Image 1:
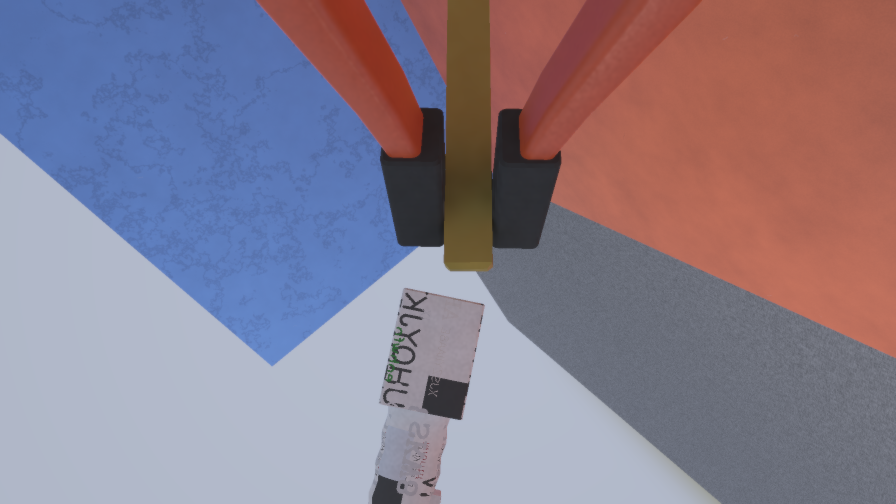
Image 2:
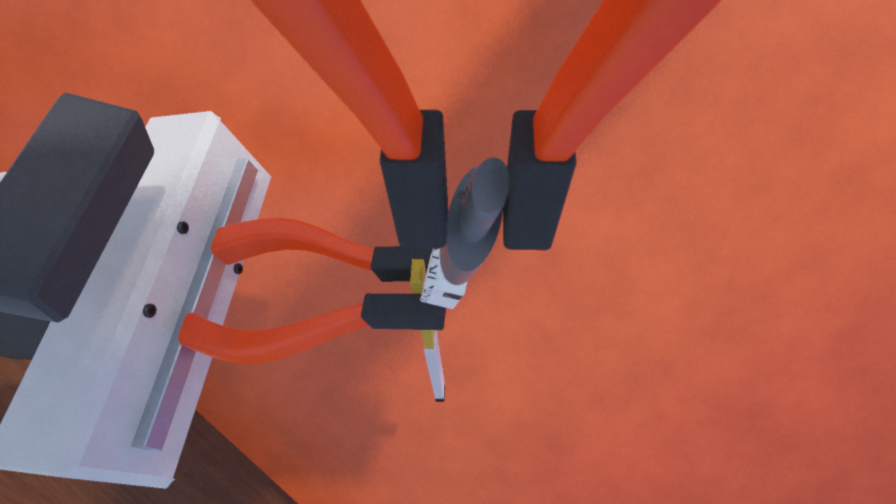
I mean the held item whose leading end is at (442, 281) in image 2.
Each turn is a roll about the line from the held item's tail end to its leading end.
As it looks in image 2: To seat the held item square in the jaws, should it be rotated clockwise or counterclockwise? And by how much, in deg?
Counterclockwise, 11°

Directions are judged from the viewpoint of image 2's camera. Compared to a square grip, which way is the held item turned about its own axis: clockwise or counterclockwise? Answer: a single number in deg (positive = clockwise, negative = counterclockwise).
11
